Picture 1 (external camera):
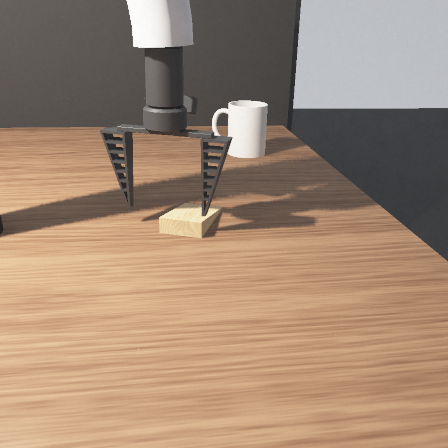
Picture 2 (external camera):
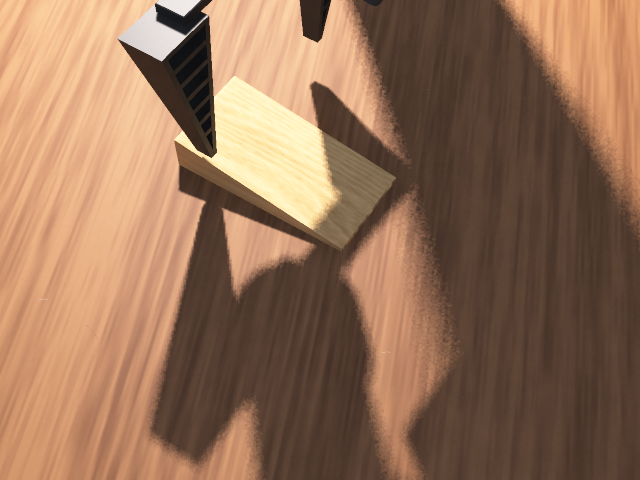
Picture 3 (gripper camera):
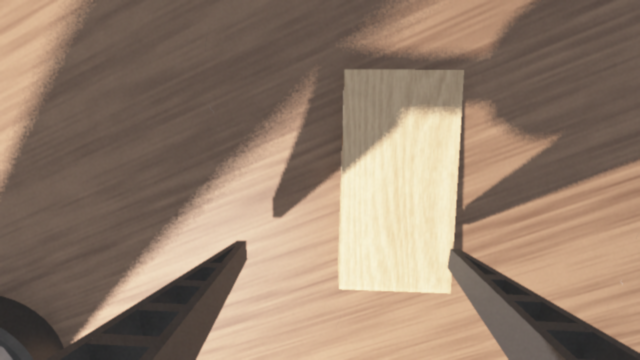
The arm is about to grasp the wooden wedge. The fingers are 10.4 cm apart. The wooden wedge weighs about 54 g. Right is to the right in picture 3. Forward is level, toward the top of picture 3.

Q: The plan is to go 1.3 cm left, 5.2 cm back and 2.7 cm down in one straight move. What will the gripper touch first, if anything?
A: The wooden wedge
